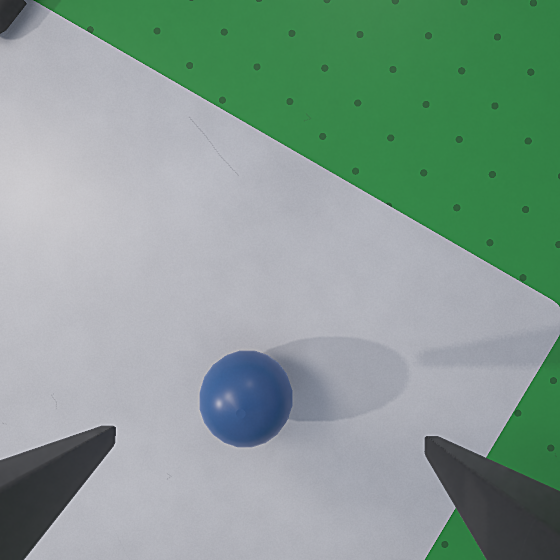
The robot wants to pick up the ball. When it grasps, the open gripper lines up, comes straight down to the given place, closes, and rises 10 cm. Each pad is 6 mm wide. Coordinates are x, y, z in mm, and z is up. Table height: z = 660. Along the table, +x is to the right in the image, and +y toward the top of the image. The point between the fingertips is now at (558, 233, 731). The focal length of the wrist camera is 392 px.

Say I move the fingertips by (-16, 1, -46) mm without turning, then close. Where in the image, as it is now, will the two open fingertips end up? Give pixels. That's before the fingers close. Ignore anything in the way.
(124, 391) and (352, 398)

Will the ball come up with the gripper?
Yes
